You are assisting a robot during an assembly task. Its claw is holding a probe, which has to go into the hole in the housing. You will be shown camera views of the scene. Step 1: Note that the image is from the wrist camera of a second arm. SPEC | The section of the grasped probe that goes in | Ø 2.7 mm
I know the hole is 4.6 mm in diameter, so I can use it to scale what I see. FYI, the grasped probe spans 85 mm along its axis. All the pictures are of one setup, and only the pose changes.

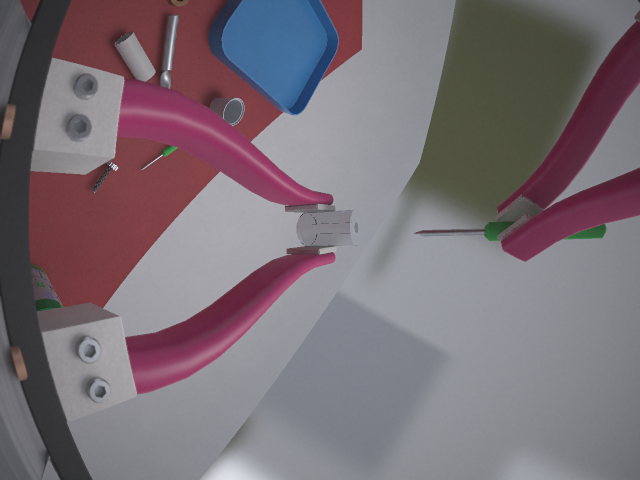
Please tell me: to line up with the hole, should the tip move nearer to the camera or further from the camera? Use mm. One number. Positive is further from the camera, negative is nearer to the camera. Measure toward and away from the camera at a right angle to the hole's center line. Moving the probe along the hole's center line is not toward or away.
-5.3
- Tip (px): [413, 233]
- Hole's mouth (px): [356, 227]
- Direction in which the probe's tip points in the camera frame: [-0.89, 0.02, 0.45]

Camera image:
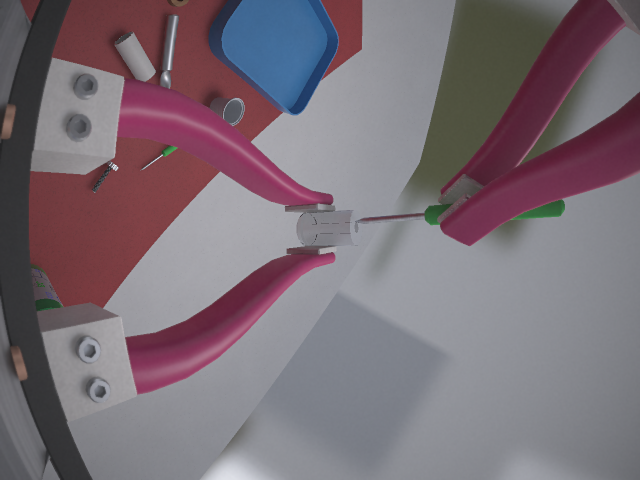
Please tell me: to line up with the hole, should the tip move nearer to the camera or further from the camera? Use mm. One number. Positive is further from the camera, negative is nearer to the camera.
1.7
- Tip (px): [355, 221]
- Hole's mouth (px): [356, 227]
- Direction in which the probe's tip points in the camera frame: [-0.86, 0.06, 0.50]
